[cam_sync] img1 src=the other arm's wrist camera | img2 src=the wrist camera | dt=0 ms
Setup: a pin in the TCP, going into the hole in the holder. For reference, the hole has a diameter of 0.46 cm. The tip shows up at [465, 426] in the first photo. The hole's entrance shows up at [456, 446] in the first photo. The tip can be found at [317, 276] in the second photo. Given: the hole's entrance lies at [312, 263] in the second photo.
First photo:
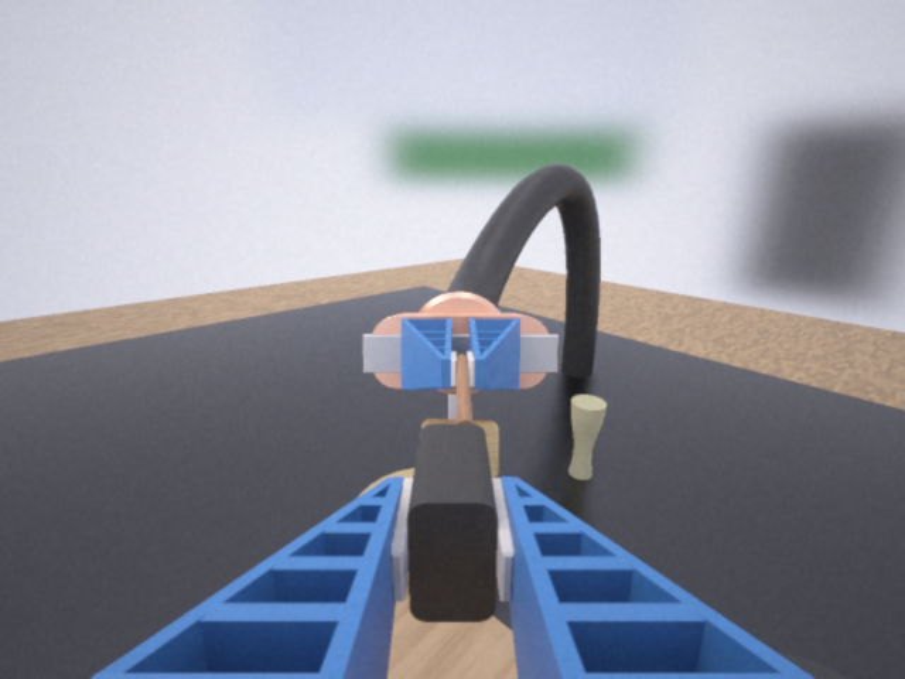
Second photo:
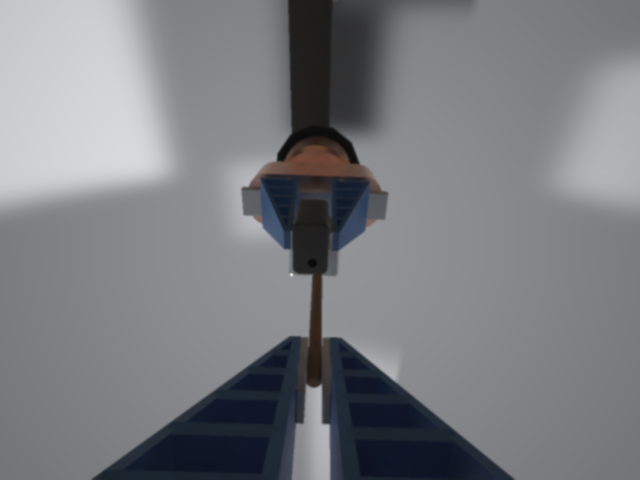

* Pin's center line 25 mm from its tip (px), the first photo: [463, 387]
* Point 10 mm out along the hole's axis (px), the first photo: [456, 428]
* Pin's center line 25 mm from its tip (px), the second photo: [315, 318]
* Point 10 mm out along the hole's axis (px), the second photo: [311, 274]
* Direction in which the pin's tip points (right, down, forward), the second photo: [0.01, -0.48, 0.88]
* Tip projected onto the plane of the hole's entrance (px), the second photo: [317, 262]
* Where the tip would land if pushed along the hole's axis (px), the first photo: [466, 447]
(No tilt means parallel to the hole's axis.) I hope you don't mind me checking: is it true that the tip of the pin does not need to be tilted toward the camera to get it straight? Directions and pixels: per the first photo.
No
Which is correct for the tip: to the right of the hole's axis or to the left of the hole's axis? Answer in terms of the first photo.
Right
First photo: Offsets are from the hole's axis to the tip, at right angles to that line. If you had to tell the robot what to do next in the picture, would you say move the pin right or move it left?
I'd say move it left.
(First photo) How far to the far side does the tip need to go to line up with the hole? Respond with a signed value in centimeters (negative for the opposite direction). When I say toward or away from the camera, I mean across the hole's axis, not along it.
0.0
